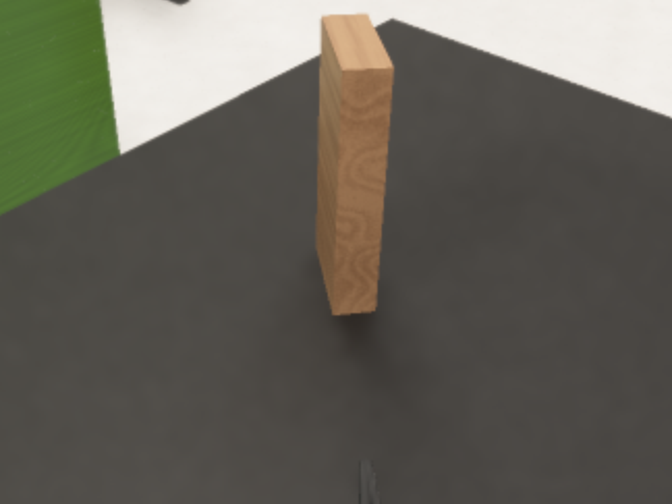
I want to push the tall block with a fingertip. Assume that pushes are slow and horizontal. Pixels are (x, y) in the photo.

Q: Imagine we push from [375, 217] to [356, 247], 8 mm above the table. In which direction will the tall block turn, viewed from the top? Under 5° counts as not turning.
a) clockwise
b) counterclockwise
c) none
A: b
